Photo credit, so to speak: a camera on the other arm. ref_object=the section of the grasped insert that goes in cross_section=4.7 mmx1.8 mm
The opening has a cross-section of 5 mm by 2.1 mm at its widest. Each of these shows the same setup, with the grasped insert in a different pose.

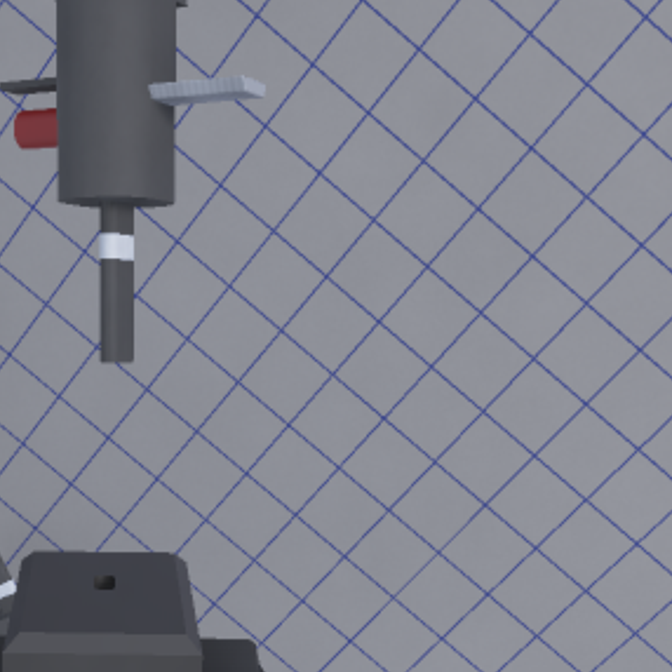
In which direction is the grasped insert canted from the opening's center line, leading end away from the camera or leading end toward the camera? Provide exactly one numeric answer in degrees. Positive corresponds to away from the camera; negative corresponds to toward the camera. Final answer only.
-8
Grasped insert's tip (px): [116, 362]
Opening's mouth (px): [104, 582]

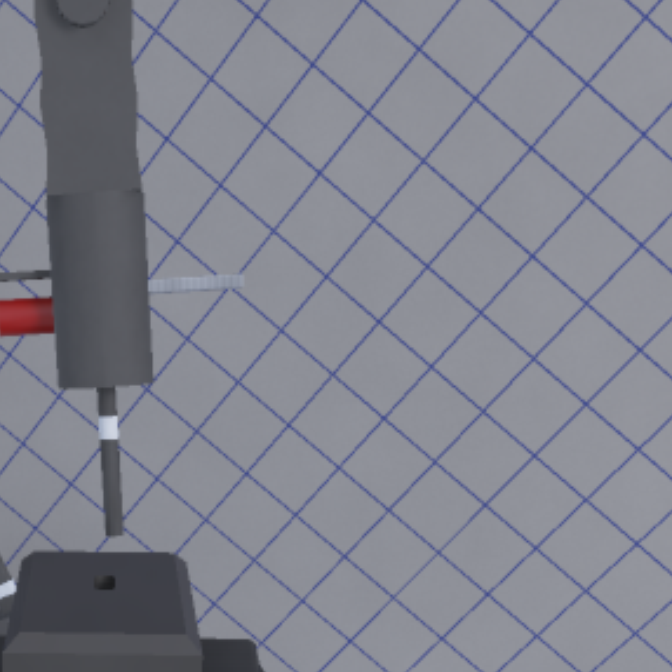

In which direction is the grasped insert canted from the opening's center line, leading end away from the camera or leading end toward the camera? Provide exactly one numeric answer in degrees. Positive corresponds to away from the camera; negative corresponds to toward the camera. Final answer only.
-8
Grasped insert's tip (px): [114, 533]
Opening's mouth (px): [104, 582]

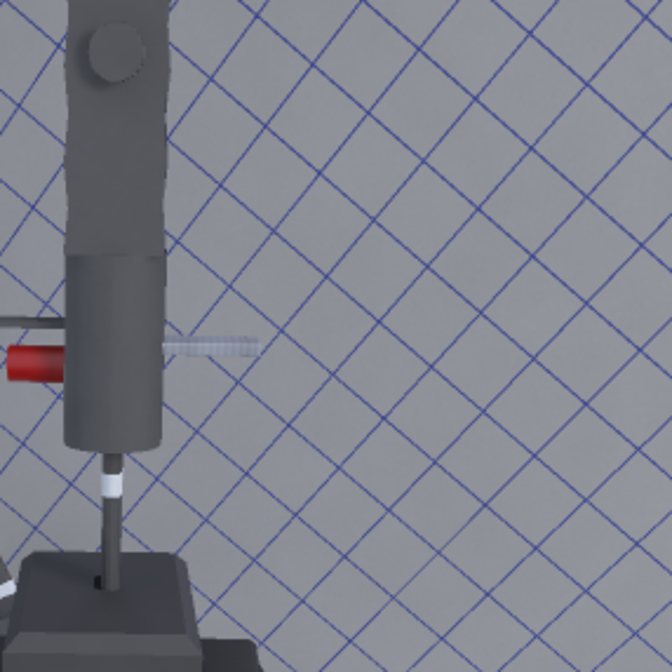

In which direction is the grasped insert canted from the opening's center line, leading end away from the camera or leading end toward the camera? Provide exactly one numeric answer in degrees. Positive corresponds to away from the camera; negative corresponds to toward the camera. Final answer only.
0
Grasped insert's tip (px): [110, 584]
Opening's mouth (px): [104, 582]

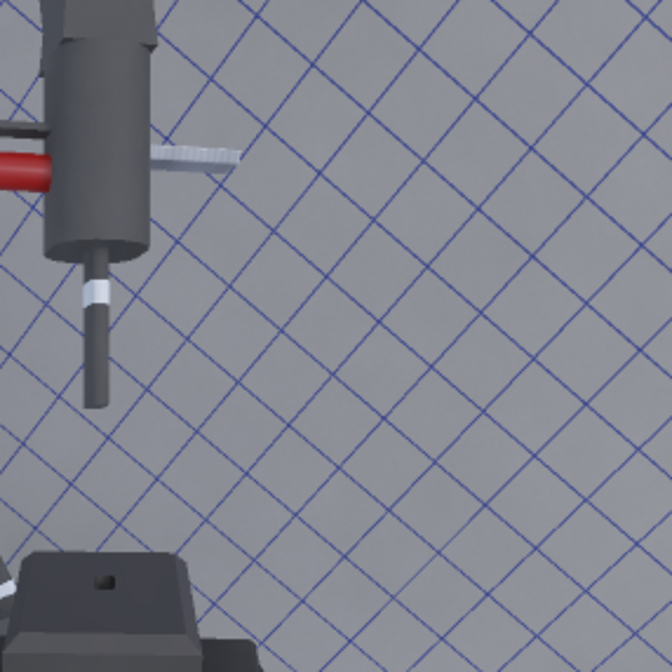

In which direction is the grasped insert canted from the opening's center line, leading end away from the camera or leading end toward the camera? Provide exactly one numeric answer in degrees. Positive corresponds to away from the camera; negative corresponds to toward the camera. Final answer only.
-15
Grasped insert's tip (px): [95, 407]
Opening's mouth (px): [104, 582]

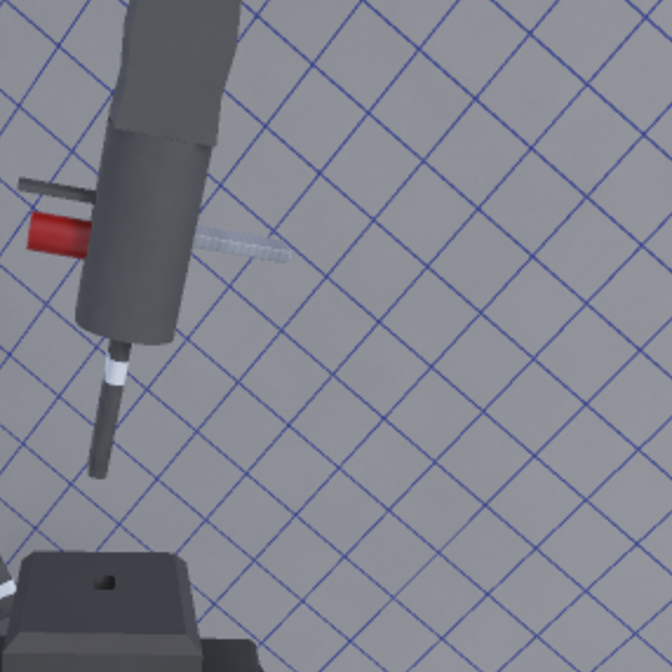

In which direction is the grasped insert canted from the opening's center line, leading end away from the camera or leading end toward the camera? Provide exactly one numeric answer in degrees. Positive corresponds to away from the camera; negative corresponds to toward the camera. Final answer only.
+6
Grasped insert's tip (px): [96, 470]
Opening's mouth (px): [104, 582]

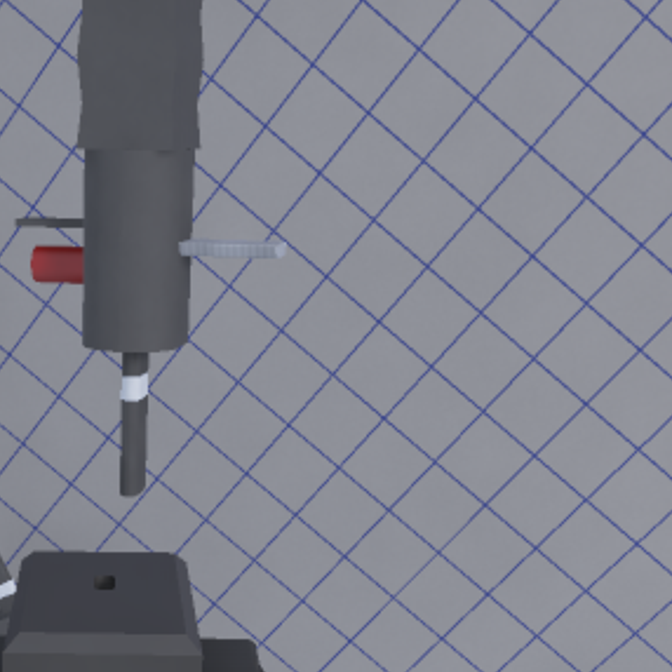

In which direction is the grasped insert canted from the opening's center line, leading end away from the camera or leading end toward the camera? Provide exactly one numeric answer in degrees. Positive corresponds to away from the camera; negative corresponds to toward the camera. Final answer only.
0
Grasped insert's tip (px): [132, 491]
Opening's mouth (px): [104, 582]

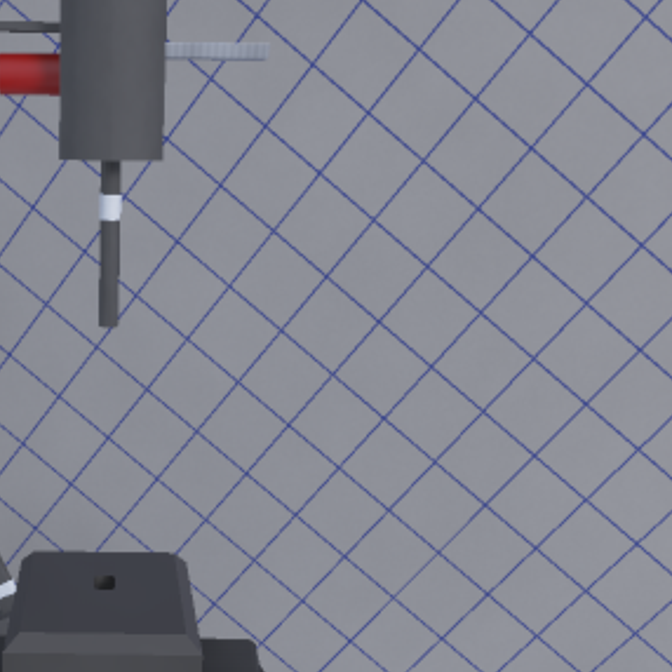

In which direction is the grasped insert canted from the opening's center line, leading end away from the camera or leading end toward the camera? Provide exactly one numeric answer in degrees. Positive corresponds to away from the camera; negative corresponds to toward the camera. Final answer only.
0
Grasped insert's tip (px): [108, 324]
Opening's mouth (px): [104, 582]

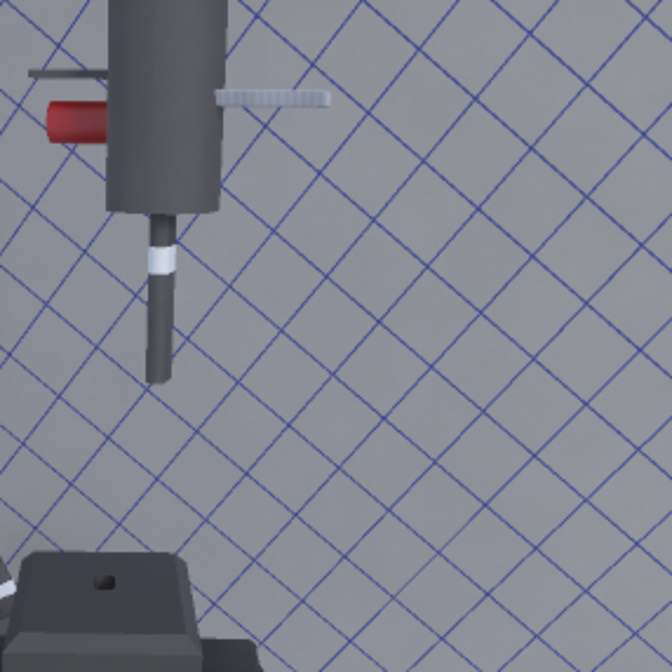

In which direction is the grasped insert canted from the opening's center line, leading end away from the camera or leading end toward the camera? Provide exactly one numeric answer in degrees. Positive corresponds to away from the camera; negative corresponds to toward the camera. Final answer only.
0
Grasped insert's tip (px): [158, 380]
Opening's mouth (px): [104, 582]
